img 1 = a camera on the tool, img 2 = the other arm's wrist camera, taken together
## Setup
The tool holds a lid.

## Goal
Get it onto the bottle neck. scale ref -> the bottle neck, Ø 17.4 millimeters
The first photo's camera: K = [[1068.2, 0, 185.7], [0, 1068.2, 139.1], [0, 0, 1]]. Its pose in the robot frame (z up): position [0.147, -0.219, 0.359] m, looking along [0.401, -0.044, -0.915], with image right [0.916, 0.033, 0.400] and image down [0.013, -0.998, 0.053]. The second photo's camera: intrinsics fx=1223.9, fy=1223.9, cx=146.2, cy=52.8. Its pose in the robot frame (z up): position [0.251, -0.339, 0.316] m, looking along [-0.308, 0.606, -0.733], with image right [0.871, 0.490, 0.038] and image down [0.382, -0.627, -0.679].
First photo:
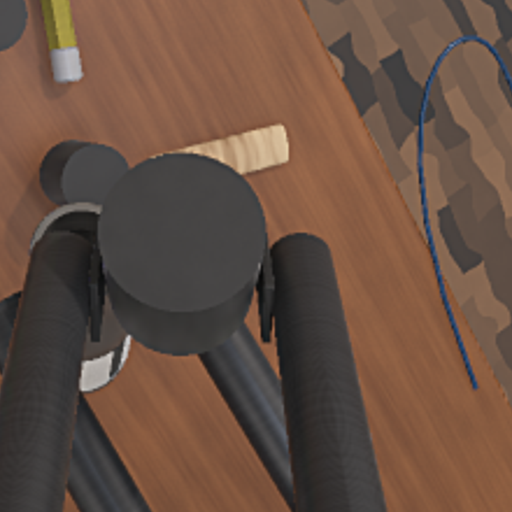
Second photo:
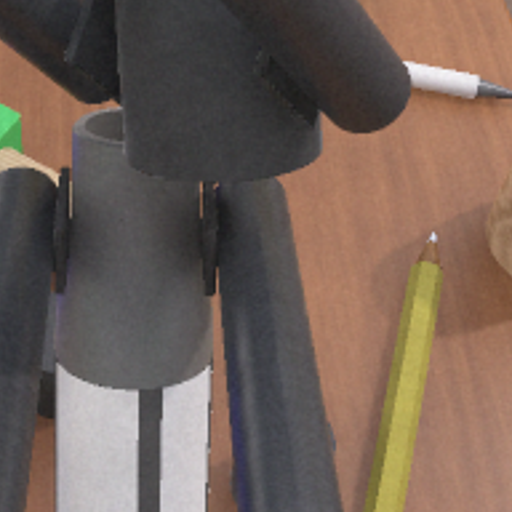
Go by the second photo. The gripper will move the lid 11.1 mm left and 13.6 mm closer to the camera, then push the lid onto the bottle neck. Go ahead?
No. That move goes the wrong way. Tilt the lid's tail end 4° right and 2° closer to the camera, pivoting on its leading end. Move the lid 11.1 mm left and 13.6 mm farther from the camera. Then slide it straight on.
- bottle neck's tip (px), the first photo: [81, 250]
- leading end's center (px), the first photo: [180, 283]
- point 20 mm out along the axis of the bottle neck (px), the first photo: [83, 207]
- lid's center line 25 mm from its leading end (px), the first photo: [182, 233]
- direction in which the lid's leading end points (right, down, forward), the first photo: [-0.01, 0.41, 0.91]
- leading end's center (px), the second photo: [223, 152]
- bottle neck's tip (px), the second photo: [137, 124]
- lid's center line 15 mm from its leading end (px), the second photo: [217, 33]
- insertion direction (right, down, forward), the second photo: [-0.02, 0.97, 0.25]
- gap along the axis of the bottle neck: 1.2 mm
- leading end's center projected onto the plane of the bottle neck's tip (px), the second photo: [222, 161]
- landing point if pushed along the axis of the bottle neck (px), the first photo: [180, 286]
